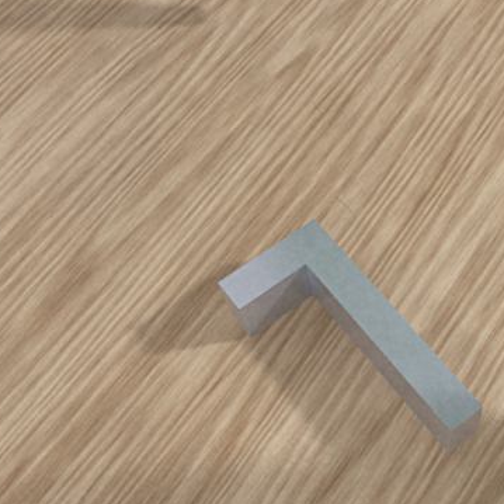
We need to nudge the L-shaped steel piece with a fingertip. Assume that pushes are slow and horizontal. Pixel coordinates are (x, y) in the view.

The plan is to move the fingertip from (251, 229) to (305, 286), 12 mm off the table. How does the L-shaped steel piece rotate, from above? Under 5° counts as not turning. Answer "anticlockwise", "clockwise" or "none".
none
